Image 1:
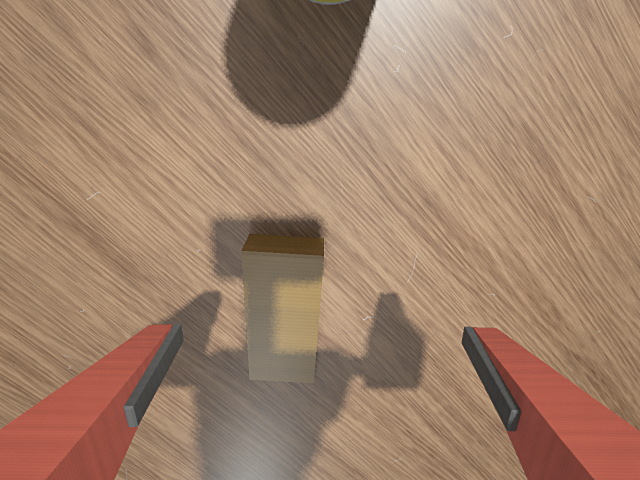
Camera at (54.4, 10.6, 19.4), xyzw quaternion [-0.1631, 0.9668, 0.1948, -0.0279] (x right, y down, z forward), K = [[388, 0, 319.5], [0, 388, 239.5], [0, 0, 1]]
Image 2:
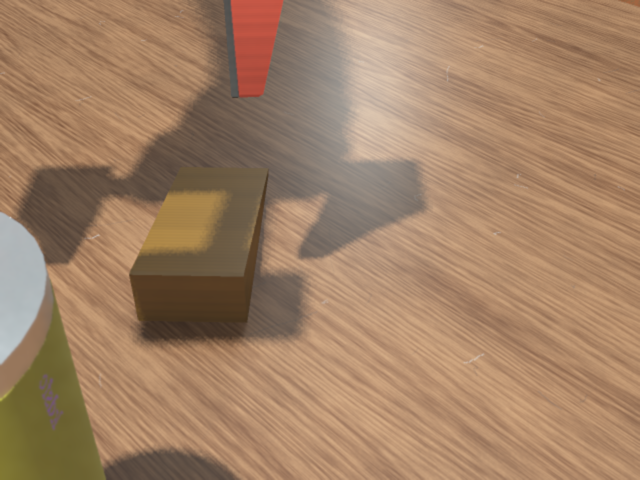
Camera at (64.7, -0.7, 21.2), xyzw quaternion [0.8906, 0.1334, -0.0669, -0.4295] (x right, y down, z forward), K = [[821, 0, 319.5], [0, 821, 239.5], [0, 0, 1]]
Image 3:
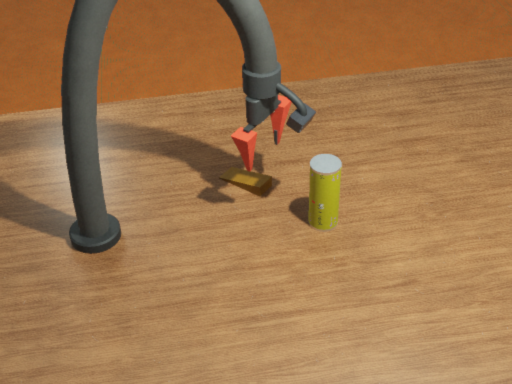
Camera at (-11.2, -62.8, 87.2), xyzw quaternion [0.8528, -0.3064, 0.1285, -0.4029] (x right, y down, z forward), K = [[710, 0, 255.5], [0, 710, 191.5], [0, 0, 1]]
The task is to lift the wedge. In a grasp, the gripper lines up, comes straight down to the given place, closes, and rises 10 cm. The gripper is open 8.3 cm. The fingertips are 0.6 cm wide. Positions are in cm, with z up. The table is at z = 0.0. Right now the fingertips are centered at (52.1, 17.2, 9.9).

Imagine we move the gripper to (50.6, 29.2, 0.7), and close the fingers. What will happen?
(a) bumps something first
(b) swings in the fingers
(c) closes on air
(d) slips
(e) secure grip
c

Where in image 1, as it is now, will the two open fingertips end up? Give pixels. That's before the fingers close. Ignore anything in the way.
(217, 398) and (349, 400)

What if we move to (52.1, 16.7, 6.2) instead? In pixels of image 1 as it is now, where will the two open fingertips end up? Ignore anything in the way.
(218, 261) and (437, 263)

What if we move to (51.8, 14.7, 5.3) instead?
(244, 209) and (461, 210)

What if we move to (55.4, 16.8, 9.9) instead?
(71, 287) and (363, 290)

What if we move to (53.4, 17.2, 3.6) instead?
(201, 238) and (389, 240)
